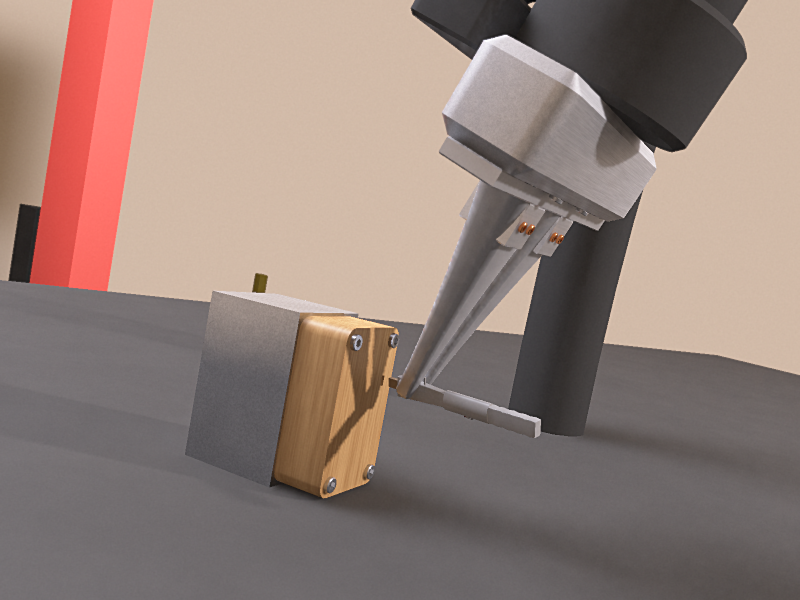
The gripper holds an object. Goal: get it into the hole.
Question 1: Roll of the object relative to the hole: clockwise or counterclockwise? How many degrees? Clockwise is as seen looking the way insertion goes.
Hard to tell from this view: somewhere between 5.0° clockwise and 44.0° counterclockwise. A closer look or another angle would help.
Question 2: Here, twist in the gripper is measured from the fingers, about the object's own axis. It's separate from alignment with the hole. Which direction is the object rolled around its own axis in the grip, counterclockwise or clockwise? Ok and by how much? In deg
Can't tell exactly from this view: probably between 18.0° clockwise and 32.0° counterclockwise. I'd look again from closer, or from another side.
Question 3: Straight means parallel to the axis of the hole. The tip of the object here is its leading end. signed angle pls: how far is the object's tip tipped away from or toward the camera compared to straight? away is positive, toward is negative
+12.7°
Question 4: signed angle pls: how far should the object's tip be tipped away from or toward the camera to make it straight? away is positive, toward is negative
-12.7°
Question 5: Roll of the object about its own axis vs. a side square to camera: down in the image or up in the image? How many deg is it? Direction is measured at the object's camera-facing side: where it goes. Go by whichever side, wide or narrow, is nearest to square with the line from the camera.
Hard to tell from this view: probably between 1.0° up and 48.0° down. I'd look again from closer, or from another side.
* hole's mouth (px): (382, 380)
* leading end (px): (389, 381)
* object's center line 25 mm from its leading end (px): (437, 396)
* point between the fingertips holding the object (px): (408, 394)
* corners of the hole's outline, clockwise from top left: (382, 375), (384, 375), (382, 385), (380, 386)
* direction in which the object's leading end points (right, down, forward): [-0.74, -0.17, 0.65]
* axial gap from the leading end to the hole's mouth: 4.0 mm
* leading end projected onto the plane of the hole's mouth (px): (381, 379)
